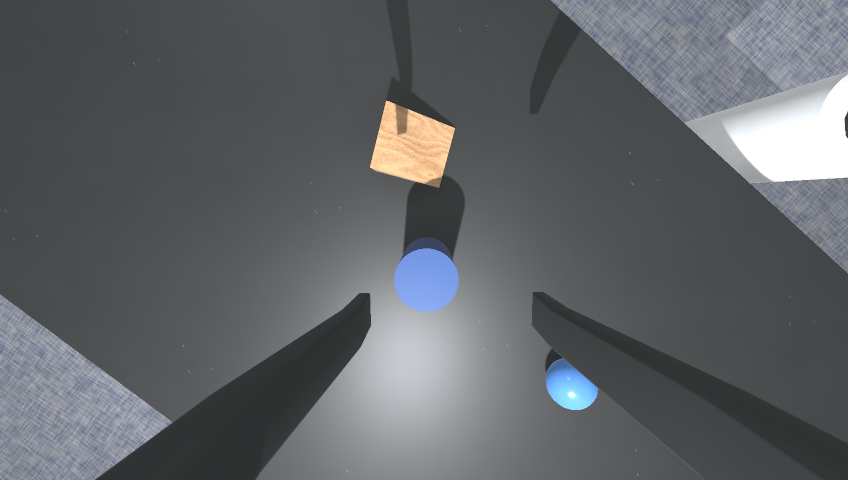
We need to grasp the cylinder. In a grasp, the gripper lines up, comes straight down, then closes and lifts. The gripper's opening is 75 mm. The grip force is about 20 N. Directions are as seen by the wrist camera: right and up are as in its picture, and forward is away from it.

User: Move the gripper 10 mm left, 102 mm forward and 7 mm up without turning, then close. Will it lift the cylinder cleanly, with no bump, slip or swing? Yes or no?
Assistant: Yes

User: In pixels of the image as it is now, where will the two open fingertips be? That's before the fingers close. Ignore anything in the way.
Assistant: [378, 273] and [475, 272]

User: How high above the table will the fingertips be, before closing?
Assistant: 53 mm

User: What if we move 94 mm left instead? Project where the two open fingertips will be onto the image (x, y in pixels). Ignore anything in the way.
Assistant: [170, 310] and [330, 309]

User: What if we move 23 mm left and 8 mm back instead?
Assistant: [316, 314] and [486, 313]

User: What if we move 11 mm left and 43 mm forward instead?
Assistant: [364, 294] and [490, 294]

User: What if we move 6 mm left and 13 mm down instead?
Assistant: [358, 337] and [519, 336]

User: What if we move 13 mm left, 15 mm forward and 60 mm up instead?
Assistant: [350, 186] and [497, 185]

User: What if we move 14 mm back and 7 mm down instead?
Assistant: [365, 334] and [542, 333]

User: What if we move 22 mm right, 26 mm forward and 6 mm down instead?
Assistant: [418, 310] and [557, 309]

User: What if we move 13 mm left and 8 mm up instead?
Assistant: [341, 293] and [503, 292]
